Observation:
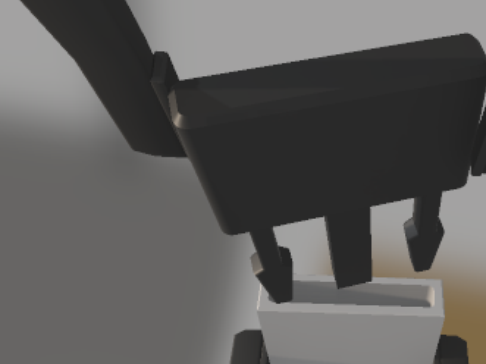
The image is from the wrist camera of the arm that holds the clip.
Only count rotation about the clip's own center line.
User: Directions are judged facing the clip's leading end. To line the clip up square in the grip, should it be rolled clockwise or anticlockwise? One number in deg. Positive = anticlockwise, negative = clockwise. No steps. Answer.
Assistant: +15.5

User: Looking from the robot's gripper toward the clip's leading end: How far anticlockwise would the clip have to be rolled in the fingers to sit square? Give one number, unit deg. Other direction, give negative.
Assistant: -15.5
